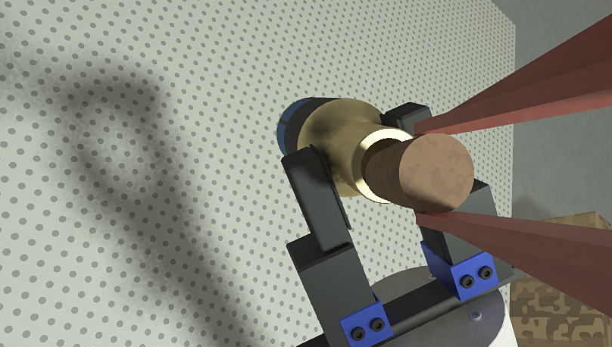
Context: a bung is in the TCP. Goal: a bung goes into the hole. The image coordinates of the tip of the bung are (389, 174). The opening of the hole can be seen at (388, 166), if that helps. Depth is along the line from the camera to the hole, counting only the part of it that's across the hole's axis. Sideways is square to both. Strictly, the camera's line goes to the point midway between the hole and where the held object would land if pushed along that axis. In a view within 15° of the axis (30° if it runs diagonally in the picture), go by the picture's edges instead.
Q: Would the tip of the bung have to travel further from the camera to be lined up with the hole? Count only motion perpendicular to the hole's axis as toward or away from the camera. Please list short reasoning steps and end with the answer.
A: Tip at (389, 174), hole at (388, 166)
Gap along the axis ≈ 12.7 mm
Pushed straight in, it lands at (374, 167)
Its miss has a component of 11.5 px nearer to the camera
Scale that way ≈ 3.07 px/mm
Offset = 11.5 / 3.07 = 3.7 mm
=> yes

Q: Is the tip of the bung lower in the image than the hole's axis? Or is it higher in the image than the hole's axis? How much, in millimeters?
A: lower, 2.1 mm

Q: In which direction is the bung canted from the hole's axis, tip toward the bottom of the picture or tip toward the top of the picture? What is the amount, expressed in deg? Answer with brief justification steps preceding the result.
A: Tip at (389, 174)
20 mm back along its center line: (420, 173)
If it were straight, that would be at (418, 188)
The difference has a component of 14.5 px toward the top of the picture
At about 4.21 px/mm, that's 14.5 / 4.21 = 3.4 mm
Its tail end leans asin(3.4 / 20) = 10° that way, so its tip points toward the bottom of the picture
=> down, 10°

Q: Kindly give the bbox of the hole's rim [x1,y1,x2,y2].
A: [360, 137, 415, 193]

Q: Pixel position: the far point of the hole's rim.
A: (412, 177)

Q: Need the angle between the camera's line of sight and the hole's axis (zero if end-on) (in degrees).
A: 22°

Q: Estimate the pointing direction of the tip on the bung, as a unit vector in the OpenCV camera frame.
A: [-0.18, 0.02, 0.98]
